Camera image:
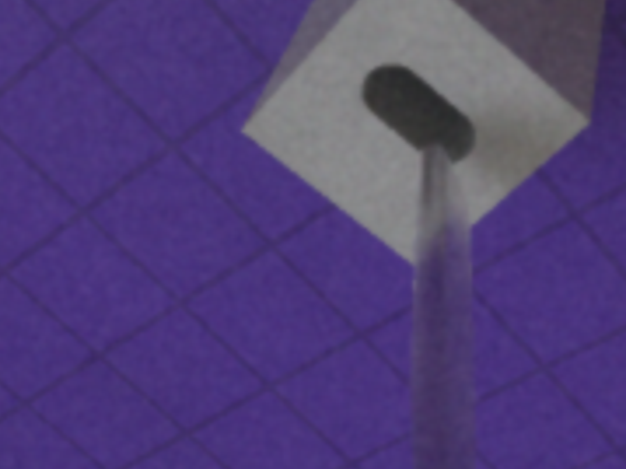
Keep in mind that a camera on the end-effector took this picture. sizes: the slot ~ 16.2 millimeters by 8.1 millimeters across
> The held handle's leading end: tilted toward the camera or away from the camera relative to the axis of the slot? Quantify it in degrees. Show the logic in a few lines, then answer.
Leading end at (444, 168)
30 mm back along its center line: (444, 318)
If it were straight, that would be at (399, 322)
The difference has a component of 14.4 px toward the camera
At about 7.46 px/mm, that's 14.4 / 7.46 = 1.9 mm
Its rear end leans asin(1.9 / 30) = 4° that way, so its leading end points away from the camera
Final answer: 4 degrees away
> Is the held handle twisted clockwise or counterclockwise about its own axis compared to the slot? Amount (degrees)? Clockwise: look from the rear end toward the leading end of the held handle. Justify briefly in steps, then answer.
Across its leading end, its midline runs from (435, 171) to (452, 166)
Matched to the slot, that would run from (438, 174) to (449, 163)
So it's rolled about 30° clockwise
Final answer: 30 degrees clockwise
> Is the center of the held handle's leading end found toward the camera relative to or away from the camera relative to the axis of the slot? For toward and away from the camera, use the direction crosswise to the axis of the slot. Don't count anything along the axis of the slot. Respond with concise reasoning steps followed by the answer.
Leading end at (444, 168), slot at (419, 115)
Gap along the axis ≈ 5.5 mm
Pushed straight in, it lands at (450, 145)
Its miss has a component of 19.1 px away from the camera
Scale that way ≈ 6.94 px/mm
Offset = 19.1 / 6.94 = 2.8 mm
Final answer: Away
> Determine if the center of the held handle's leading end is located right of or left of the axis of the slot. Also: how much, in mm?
4.9 mm right
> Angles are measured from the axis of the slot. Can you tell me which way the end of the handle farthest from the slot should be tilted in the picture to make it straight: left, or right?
Left
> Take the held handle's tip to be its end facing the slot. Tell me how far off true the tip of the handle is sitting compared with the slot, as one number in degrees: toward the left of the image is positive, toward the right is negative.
8°
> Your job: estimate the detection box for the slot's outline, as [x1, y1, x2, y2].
[361, 64, 476, 163]
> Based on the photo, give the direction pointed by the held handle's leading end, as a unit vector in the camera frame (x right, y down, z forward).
[0.00, -0.61, 0.79]
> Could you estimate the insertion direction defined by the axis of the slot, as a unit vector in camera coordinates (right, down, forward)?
[0.15, -0.62, 0.77]
